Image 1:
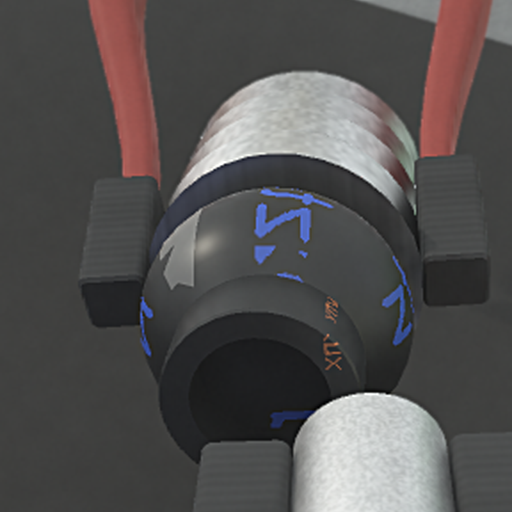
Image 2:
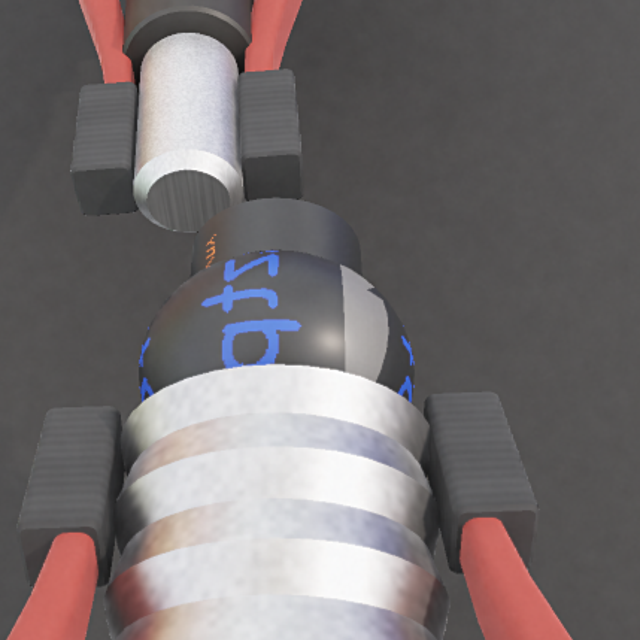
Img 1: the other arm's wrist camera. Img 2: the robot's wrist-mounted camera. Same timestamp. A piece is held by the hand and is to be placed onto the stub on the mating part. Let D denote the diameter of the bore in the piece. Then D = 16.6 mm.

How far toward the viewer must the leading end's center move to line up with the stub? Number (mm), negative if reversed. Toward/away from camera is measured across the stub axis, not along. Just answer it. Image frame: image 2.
1
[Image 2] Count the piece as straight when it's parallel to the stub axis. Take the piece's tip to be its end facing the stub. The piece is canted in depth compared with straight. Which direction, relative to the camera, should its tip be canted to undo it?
Away from the camera
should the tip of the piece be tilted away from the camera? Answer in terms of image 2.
yes
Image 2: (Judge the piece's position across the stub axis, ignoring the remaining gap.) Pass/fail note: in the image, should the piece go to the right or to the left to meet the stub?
To the left
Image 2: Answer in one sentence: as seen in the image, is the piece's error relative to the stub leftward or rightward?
Its error is rightward.
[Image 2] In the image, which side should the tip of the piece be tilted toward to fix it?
Left
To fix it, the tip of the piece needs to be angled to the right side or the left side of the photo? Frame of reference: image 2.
It needs to be angled to the left side.
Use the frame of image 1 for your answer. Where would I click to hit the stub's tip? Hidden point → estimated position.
(369, 445)
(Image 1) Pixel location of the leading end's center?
(260, 402)
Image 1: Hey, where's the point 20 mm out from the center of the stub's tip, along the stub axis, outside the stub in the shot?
(365, 346)
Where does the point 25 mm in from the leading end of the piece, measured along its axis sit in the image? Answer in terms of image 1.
(280, 308)
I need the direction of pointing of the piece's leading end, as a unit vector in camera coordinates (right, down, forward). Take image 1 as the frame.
[-0.04, 0.47, -0.88]
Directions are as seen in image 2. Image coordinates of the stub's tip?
(188, 201)
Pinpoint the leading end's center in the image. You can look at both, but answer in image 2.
(276, 254)
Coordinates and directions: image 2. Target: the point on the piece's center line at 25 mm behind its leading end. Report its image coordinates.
(276, 404)
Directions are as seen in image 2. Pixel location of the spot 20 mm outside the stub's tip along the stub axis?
(187, 301)
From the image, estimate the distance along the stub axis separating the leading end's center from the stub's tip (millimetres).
11
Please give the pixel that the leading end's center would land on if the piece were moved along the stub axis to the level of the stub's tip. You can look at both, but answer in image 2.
(272, 202)
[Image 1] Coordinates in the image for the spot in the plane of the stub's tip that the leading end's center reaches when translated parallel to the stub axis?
(255, 459)
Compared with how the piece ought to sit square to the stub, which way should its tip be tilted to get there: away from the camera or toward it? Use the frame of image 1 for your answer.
Away from the camera
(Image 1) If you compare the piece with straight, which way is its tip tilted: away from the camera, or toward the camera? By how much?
Toward the camera, 4 degrees
